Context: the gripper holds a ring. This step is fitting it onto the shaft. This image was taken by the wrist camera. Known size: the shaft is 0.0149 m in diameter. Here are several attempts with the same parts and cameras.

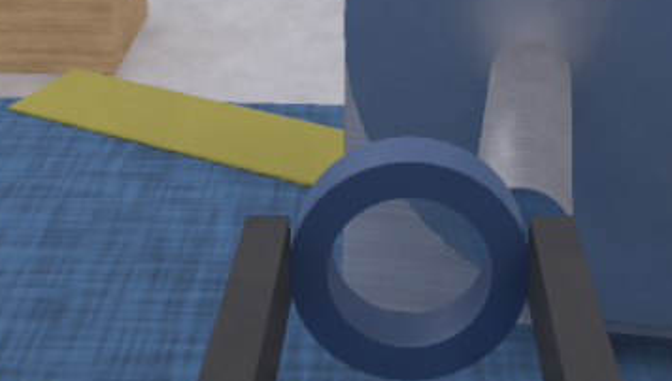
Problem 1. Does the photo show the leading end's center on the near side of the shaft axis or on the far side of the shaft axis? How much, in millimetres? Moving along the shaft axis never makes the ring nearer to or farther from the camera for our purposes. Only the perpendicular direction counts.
Near side, 9.5 mm

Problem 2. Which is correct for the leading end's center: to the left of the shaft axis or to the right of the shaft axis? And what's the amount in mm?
Left, 14.2 mm
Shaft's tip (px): (519, 233)

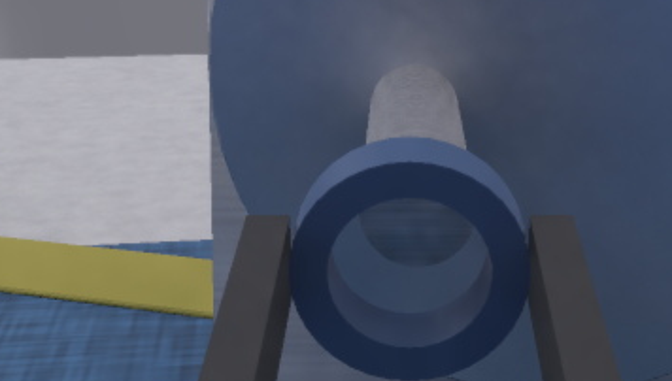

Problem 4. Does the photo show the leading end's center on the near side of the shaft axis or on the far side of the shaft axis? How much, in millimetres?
Far side, 3.1 mm

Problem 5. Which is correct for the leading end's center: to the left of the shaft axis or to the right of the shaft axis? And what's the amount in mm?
Left, 1.1 mm
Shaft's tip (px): (417, 209)
